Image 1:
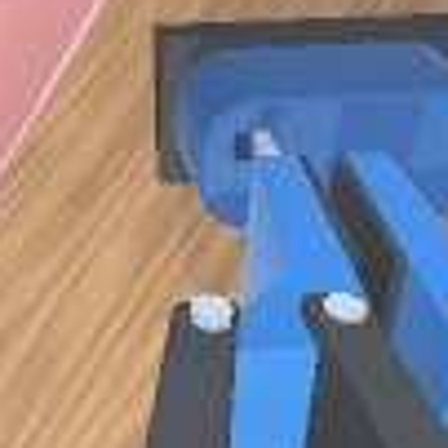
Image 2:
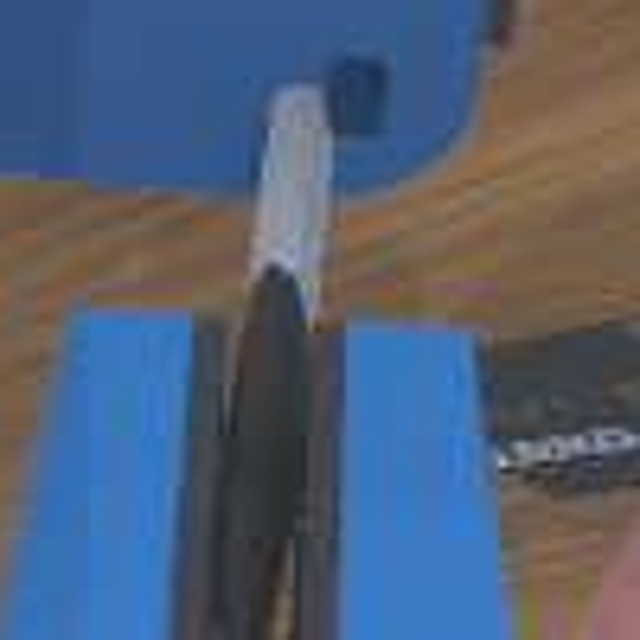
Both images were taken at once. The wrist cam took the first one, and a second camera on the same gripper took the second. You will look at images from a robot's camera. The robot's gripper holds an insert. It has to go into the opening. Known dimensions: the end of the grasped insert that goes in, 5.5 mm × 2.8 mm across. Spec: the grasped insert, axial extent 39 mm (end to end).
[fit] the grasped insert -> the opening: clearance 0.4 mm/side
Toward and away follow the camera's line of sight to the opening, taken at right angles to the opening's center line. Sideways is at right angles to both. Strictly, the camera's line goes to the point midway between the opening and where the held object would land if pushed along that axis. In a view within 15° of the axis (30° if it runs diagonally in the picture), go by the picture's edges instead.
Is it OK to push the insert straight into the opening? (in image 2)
Not yet. Roll the insert 14 degrees clockwise, as seen from its rear end. Move the insert 2.7 mm to the right and 1.0 mm toward the viewer. Then guide it straight in.

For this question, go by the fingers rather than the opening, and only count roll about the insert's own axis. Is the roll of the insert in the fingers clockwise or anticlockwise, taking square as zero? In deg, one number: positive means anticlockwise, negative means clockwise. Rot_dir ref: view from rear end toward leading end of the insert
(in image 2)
14

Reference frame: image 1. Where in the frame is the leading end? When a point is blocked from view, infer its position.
(261, 144)

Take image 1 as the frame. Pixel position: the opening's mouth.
(243, 146)

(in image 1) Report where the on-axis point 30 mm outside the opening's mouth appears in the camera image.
(298, 248)

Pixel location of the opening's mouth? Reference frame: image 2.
(352, 100)

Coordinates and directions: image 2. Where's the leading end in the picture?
(304, 120)

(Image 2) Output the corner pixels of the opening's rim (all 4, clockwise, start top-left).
(325, 56), (386, 61), (378, 143), (320, 138)

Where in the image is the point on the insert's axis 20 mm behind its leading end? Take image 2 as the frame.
(274, 366)

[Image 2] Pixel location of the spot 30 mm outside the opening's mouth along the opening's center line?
(313, 483)

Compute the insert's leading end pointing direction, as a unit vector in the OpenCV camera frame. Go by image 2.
[0.11, -0.71, 0.69]

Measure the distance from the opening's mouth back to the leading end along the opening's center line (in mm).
1.1

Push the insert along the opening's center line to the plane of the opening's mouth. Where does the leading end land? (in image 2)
(305, 109)

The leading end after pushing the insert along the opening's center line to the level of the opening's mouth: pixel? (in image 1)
(259, 141)

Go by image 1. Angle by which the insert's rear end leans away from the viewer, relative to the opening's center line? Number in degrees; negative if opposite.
-1
